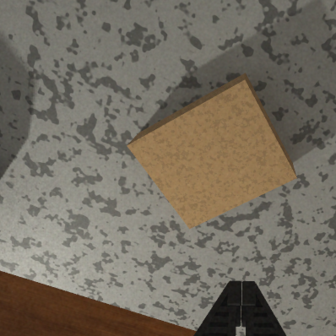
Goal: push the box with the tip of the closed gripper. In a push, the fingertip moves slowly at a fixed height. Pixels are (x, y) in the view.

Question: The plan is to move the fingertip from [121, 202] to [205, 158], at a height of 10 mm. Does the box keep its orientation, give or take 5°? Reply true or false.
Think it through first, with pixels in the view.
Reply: In the view, it goes mostly right.
The center of mass is at [216, 154].
The push's line passes through the center of mass.
Pushing right, through the center of mass, slides it with almost no turn.
Answer: true
